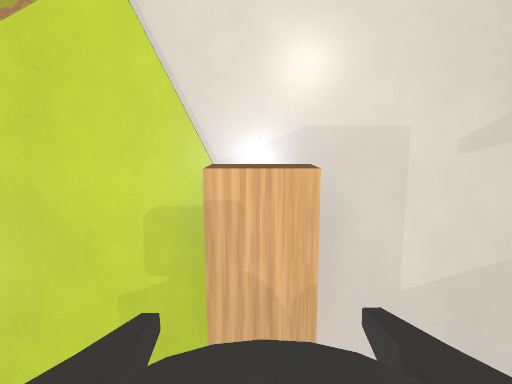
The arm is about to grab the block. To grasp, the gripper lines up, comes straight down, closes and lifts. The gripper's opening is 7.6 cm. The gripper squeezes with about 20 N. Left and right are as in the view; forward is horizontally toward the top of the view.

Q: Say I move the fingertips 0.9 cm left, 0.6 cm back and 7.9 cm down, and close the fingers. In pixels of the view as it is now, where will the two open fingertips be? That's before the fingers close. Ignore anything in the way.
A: [183, 261] and [307, 258]

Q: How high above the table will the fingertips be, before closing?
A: 2.1 cm

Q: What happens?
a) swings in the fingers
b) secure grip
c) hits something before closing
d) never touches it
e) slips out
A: c
